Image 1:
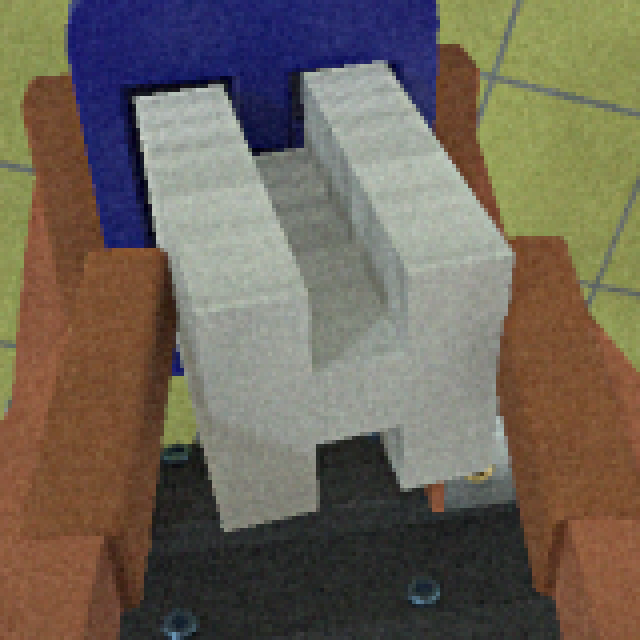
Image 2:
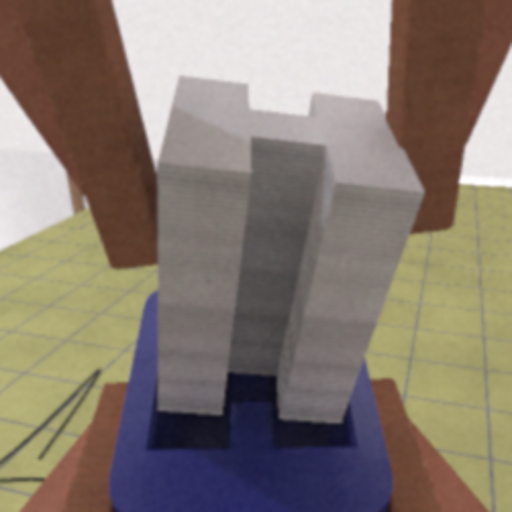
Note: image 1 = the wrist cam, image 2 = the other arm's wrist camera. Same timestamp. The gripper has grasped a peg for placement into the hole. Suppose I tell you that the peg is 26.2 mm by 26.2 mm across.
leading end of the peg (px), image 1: [269, 185]
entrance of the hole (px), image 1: [269, 192]
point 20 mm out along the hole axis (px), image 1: [289, 304]
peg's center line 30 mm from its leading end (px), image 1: [344, 364]
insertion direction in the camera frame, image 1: [-0.15, -0.63, 0.76]
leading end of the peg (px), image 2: [249, 355]
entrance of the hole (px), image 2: [250, 375]
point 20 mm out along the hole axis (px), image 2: [249, 266]
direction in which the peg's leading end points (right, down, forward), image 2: [-0.12, 0.69, 0.72]
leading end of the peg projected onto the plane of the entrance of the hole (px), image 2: [249, 365]
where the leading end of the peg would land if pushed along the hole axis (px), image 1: [267, 175]

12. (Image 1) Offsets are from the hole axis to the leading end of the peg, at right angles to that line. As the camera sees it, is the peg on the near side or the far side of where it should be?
the near side

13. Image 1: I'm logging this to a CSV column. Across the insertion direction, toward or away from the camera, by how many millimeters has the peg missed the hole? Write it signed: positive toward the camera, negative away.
2

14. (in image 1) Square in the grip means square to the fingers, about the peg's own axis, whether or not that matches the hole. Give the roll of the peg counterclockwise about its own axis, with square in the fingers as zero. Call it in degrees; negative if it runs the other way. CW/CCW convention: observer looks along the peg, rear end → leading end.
0

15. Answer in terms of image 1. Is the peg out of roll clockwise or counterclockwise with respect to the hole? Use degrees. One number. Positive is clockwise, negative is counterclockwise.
0

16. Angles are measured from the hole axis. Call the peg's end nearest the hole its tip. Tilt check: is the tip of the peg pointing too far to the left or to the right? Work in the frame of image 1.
left

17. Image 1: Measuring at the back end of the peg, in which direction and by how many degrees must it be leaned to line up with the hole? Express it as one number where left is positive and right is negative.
+7°
